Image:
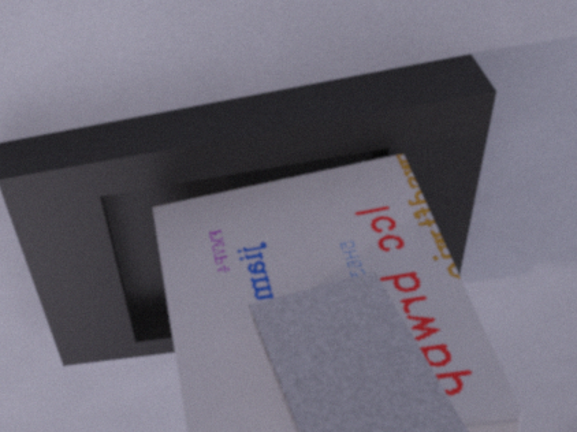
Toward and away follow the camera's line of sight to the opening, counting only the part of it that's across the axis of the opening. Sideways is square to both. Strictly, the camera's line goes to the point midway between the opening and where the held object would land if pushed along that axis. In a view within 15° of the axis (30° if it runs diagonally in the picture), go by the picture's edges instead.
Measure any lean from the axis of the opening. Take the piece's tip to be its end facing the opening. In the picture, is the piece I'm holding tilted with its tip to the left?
No
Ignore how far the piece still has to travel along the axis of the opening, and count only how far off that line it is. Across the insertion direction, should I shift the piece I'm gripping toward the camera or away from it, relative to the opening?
I should shift it away from the camera.
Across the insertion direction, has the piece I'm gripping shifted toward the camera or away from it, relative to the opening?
It has shifted toward the camera.
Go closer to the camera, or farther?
Farther.
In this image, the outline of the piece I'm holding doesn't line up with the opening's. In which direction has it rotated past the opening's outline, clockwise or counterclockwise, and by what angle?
Counterclockwise, 6°.
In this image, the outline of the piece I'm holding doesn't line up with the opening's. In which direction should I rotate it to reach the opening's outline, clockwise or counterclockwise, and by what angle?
Clockwise, 6°.
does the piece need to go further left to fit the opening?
yes
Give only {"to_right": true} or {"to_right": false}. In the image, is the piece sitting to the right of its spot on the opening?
{"to_right": true}
